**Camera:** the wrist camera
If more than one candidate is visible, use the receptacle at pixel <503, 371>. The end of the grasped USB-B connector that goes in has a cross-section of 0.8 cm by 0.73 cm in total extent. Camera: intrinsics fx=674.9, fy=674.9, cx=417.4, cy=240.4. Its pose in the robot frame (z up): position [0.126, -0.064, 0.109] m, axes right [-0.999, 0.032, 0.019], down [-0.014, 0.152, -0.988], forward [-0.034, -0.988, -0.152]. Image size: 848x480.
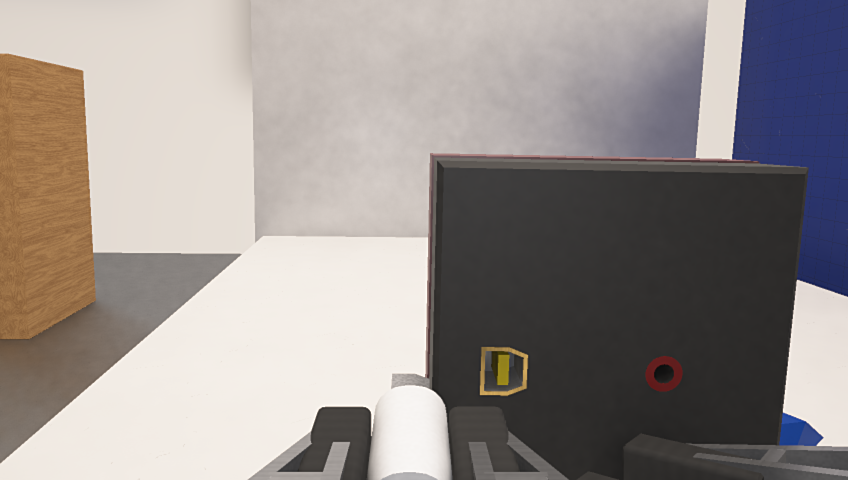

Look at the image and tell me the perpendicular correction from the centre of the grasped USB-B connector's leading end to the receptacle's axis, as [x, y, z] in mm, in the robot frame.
[-18.7, 0.5, 3.6]
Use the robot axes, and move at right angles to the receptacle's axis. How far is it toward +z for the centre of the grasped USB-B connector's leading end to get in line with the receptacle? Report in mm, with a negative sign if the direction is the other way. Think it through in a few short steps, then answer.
Move to the right ≈ 19.0 mm, along [-0.98, 0.03, 0.20]
Move away from the viewer ≈ 0.2 mm, along [-0.20, 0.01, -0.98]
z: 19.0 × 0.2 + 0.2 × -0.98 = 3.6 mm
=> 3.6
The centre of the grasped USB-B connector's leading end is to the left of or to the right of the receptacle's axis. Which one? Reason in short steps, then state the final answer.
Tip at (410, 391), receptacle at (503, 371)
Gap along the axis ≈ 2.4 mm
Pushed straight in, it lands at (410, 386)
Its miss has a component of 94.4 px to the left
Scale that way ≈ 4.96 px/mm
Offset = 94.4 / 4.96 = 19.0 mm
=> Left
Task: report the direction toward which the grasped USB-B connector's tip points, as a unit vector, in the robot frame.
[-0.03, -1.00, 0.09]
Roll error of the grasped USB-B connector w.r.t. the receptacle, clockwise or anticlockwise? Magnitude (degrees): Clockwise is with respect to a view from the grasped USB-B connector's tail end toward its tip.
Anticlockwise, 1°
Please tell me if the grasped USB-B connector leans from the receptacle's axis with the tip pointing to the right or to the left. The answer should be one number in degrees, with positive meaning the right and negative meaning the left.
1
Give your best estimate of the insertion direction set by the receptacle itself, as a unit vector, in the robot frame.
[-0.03, -1.00, 0.00]
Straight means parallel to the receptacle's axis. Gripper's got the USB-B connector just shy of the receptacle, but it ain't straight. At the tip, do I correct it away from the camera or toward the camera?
Away
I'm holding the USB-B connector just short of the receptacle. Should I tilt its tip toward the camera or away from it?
Away from the camera.
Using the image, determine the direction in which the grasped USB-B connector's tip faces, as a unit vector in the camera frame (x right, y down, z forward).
[-0.01, -0.24, 0.97]
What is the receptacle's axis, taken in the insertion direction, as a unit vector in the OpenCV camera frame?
[-0.01, -0.15, 0.99]
